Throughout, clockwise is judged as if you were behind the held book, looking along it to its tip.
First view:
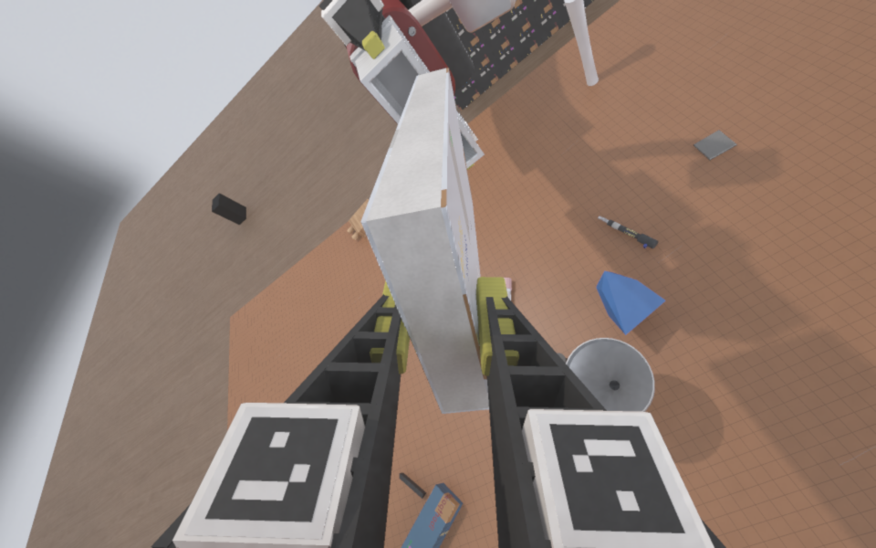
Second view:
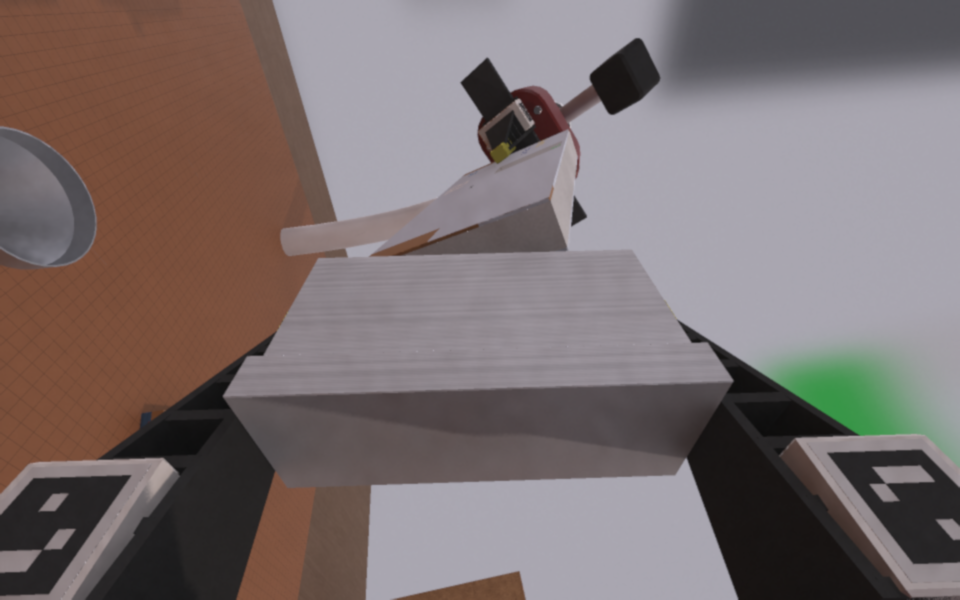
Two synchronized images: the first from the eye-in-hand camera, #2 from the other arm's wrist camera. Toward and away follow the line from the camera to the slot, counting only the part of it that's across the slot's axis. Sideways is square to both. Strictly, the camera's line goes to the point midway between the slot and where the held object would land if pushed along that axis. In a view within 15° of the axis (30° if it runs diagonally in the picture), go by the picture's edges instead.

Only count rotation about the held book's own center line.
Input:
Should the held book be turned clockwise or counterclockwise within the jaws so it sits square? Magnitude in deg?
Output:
13° clockwise
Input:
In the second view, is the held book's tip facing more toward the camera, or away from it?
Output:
Toward
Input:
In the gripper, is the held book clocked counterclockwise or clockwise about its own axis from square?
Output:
Counterclockwise
